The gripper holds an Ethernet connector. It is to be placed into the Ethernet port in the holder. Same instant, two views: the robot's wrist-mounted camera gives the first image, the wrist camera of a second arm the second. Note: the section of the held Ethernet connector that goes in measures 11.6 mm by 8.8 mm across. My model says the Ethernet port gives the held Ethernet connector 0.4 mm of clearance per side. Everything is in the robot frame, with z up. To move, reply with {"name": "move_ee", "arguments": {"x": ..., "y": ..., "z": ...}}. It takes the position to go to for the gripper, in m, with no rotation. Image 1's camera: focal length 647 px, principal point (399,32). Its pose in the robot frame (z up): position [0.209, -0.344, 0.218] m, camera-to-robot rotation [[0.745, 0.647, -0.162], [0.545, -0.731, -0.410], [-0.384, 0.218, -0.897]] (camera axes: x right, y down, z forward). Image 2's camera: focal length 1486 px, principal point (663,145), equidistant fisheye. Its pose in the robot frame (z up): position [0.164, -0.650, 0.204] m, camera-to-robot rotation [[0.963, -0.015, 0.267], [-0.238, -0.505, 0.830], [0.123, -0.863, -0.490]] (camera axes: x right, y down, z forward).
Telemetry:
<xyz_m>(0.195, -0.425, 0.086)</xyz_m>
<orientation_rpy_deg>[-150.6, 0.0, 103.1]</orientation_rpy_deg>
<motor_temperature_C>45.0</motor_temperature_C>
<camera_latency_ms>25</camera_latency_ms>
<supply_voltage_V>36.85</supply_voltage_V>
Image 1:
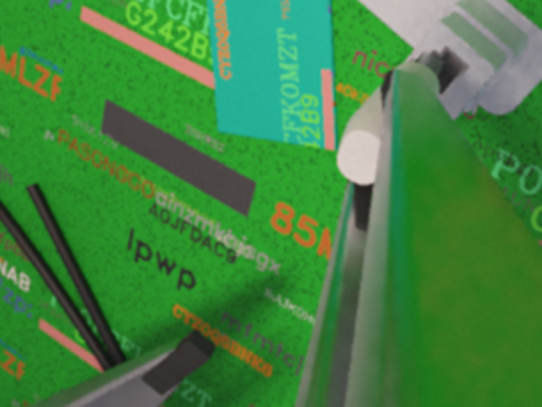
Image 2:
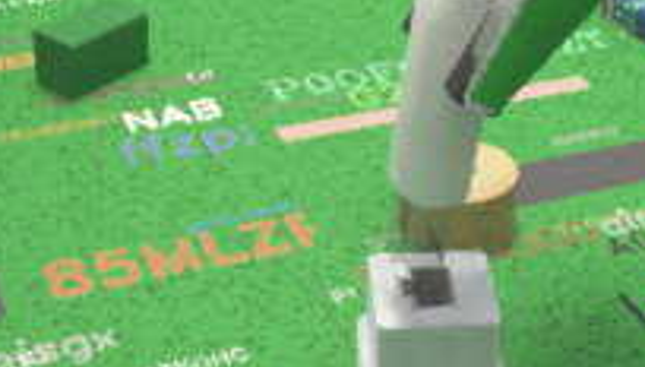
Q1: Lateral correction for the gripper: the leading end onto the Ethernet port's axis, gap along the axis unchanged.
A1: {"name": "move_ee", "arguments": {"x": 0.198, "y": -0.425, "z": 0.086}}
